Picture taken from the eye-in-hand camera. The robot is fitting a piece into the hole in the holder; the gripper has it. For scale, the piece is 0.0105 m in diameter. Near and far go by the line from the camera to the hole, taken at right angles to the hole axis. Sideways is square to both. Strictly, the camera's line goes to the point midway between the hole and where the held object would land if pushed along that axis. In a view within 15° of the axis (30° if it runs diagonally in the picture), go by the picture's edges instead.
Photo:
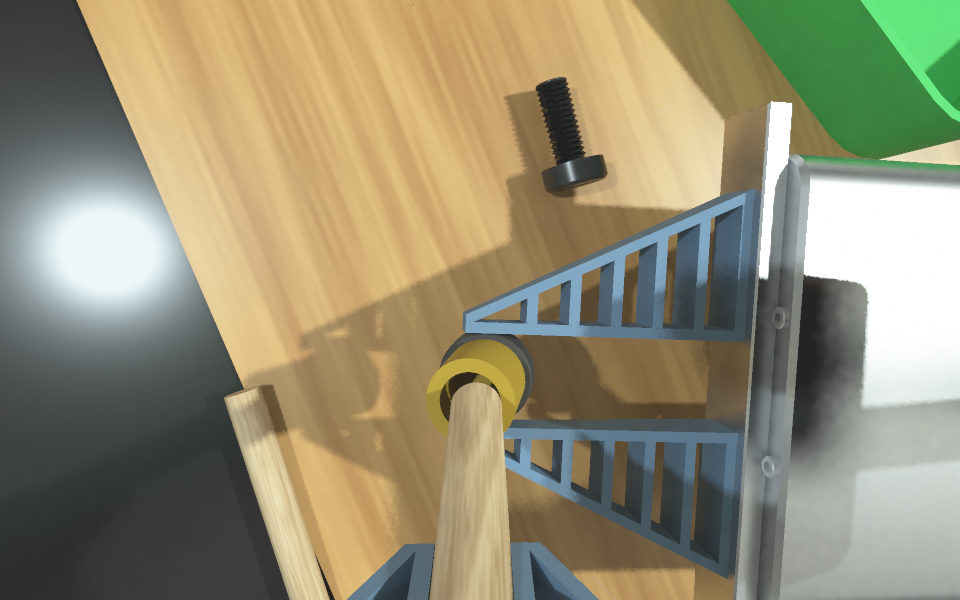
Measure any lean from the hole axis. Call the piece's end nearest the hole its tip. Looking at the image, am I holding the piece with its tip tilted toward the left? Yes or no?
Yes
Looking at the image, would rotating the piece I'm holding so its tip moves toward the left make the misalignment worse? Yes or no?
Yes
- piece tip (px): (476, 406)
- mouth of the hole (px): (470, 402)
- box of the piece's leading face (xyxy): [450, 382, 501, 429]
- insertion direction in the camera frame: [0.18, -0.17, 0.97]
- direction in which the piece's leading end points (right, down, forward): [0.00, -0.26, 0.96]
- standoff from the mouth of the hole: 1.1 mm
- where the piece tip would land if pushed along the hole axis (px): (477, 404)
